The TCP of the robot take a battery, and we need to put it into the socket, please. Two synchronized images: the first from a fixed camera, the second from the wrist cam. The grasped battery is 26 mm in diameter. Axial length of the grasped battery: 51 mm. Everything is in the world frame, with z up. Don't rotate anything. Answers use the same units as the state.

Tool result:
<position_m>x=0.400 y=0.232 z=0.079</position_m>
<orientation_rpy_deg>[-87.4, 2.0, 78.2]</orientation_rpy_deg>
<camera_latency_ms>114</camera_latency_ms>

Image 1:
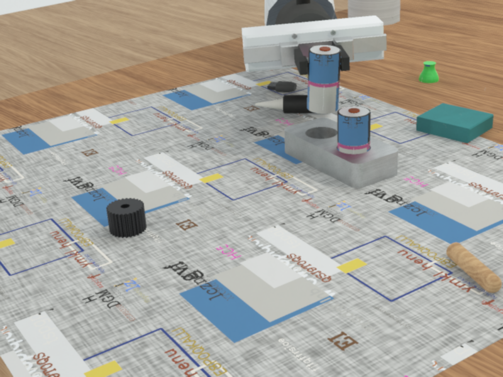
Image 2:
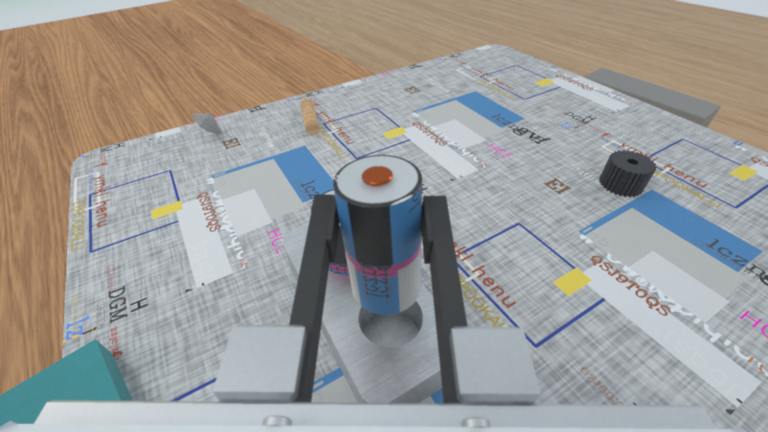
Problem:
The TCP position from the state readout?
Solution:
x=0.400 y=0.232 z=0.079
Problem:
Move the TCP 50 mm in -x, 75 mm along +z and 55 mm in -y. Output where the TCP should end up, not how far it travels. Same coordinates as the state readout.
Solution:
x=0.350 y=0.177 z=0.154
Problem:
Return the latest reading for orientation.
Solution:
[-87.4, 2.0, 78.2]
